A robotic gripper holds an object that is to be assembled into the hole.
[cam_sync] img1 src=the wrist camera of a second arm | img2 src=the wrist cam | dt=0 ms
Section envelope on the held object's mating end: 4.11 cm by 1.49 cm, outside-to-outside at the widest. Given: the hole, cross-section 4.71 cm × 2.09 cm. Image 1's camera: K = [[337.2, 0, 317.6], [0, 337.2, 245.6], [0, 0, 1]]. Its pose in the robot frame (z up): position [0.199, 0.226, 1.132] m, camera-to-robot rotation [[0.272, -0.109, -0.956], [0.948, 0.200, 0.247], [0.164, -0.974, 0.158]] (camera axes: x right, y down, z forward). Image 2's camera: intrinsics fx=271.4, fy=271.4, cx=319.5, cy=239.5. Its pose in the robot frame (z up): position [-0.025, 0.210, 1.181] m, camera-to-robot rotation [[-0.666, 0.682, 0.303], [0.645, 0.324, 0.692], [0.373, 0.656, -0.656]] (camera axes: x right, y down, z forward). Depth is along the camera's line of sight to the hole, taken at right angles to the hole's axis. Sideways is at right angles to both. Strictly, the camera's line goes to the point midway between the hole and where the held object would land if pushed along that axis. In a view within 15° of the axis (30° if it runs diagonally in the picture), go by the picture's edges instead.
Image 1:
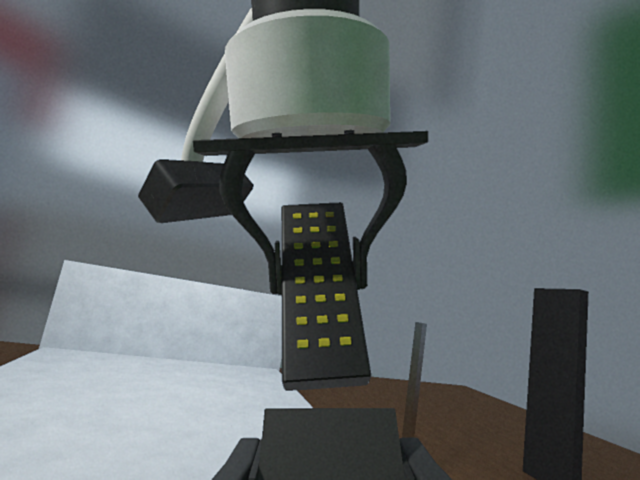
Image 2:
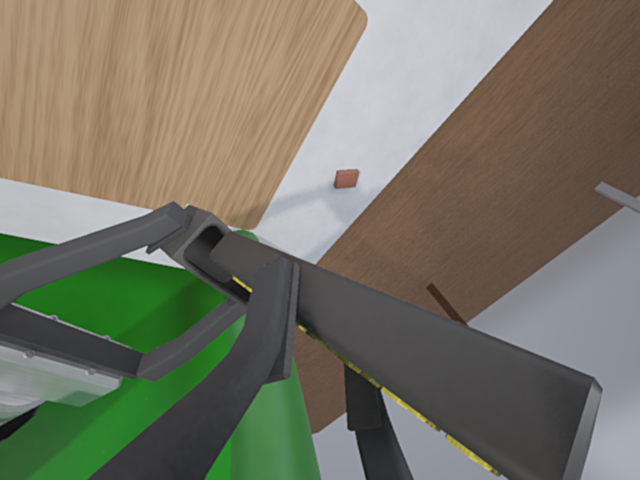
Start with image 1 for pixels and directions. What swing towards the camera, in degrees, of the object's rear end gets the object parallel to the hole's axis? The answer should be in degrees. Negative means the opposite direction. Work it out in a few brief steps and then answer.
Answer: Tip at (326,384)
50 mm back along its center line: (319,291)
If it were straight, that would be at (325,291)
The difference has a component of 0.7 px closer to the camera
At about 0.94 px/mm, that's 0.7 / 0.94 = 0.7 mm
Its rear end leans asin(0.7 / 50) = 1° that way, so its tip points farther from the camera
Answer: -1
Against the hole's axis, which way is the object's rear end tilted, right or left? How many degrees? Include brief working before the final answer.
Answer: Tip at (326,384)
50 mm back along its center line: (319,291)
If it were straight, that would be at (325,291)
The difference has a component of 6.2 px left
At about 1.79 px/mm, that's 6.2 / 1.79 = 3.5 mm
Its rear end leans asin(3.5 / 50) = 4° that way, so its tip points right
Answer: 4 deg left
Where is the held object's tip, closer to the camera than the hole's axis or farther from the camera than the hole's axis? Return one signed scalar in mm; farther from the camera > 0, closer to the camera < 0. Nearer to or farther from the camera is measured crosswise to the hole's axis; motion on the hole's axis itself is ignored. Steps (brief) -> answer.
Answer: Image 1: tip at (326,384), hole at (328,415)
Image 2: tip at (251,269), hole at (234,267)
Let g be the gap along the axis, d the offset away from image 1's camera, and s the offset to the right in image 1
s ≈ -0.7 mm
In image 1 it looks 13.2 mm out along the axis: 0.98 g - 0.21 d = 13.2
In image 2 it looks -3.7 mm across the axis (down is positive): -0.99 d + 0.1 s = -3.7
Solving: g = 14.3 mm, d = 3.7 mm
Answer: +3.7
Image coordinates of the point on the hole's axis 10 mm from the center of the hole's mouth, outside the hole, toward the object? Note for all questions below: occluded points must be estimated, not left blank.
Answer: (328,391)
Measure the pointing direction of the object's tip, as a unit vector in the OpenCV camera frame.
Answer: [0.07, 0.78, -0.62]
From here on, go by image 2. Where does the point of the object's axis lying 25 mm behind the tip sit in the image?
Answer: (279,285)
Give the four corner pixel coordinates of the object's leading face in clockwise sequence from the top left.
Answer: (230,231), (286,279), (270,301), (209,255)
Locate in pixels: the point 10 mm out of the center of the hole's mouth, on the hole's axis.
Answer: (243,273)
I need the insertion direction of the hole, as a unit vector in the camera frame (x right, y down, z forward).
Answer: [-0.66, -0.21, 0.72]
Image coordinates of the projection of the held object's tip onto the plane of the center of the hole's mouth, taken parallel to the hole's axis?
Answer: (238,260)
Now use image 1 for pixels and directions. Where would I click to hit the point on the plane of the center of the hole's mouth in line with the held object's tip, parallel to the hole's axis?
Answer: (327,417)
